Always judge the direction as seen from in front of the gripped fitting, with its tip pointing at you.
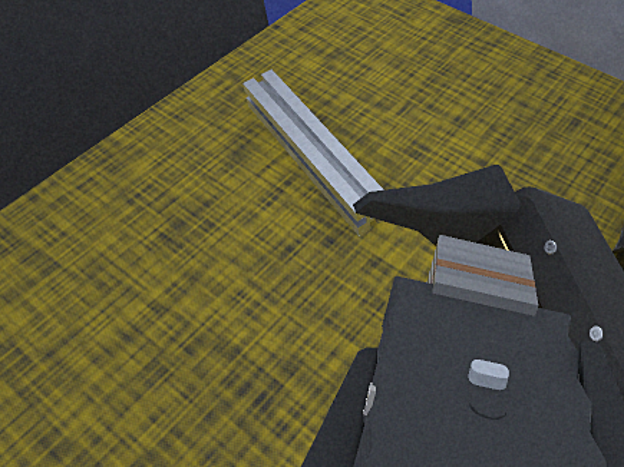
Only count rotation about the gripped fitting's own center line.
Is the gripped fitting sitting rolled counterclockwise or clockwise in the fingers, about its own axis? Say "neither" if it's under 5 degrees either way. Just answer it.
Counterclockwise
